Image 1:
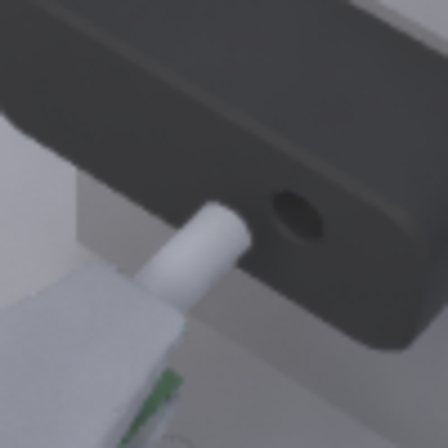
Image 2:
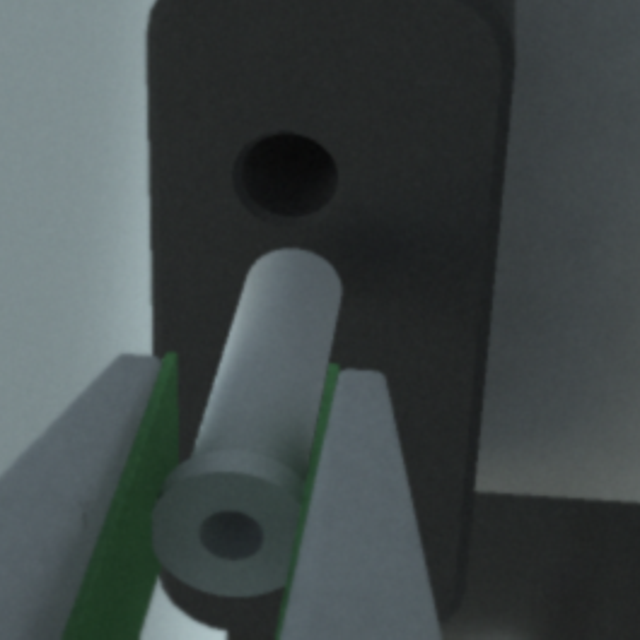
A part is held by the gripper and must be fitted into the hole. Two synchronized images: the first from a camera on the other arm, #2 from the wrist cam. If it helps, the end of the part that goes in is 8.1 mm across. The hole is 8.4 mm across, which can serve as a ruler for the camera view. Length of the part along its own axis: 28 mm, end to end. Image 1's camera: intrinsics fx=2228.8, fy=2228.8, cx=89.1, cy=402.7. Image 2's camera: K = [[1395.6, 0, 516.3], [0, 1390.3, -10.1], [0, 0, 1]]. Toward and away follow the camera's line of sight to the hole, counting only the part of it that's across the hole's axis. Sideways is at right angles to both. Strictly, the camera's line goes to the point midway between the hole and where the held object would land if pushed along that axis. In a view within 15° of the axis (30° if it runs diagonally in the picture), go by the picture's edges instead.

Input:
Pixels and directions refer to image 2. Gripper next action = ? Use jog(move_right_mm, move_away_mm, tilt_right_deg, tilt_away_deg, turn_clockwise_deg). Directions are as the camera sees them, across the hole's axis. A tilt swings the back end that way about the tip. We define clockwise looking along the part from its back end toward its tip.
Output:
jog(-2.8, -6.5, 0, 0, 0)
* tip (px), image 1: (226, 227)
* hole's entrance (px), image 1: (296, 218)
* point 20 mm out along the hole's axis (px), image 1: (205, 313)
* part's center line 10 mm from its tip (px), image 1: (180, 274)
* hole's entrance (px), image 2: (288, 179)
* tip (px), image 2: (293, 289)
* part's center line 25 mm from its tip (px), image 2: (238, 505)
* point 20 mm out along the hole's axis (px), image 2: (247, 321)
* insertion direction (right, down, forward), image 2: [0.00, -0.39, 0.92]
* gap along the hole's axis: 6.1 mm
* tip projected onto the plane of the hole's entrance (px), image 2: (304, 248)
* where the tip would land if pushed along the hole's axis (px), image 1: (253, 200)
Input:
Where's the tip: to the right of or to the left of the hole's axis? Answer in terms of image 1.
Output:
left
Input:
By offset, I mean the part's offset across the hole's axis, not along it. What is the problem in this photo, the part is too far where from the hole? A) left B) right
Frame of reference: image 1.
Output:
A
